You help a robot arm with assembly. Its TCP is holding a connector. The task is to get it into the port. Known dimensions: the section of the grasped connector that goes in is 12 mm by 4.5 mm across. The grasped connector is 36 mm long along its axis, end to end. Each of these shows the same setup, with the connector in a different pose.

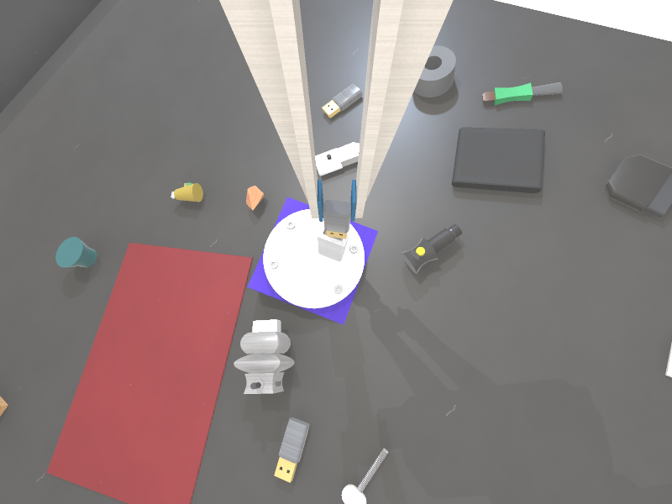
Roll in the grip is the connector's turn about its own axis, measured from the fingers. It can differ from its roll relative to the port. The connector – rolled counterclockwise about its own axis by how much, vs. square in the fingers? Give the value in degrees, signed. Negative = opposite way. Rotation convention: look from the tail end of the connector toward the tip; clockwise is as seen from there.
-9
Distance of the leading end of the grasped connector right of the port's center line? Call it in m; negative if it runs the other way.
0.002
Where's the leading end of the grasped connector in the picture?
(337, 234)

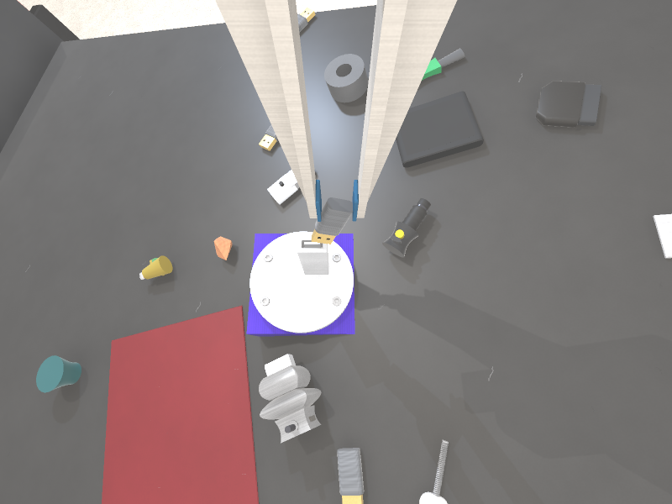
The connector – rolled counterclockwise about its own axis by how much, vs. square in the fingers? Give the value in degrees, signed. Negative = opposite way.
2
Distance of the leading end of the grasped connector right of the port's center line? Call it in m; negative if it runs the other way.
0.006
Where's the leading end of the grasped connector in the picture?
(321, 240)

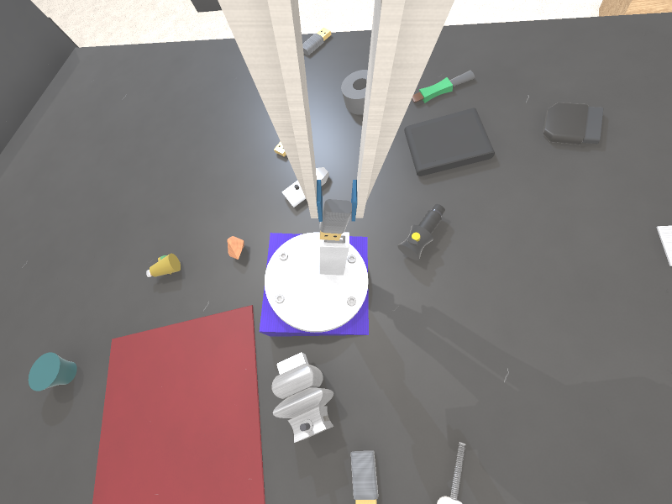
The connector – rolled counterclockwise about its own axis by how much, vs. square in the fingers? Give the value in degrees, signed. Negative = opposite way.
0
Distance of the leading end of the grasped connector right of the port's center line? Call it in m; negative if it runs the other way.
-0.003
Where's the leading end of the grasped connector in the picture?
(329, 236)
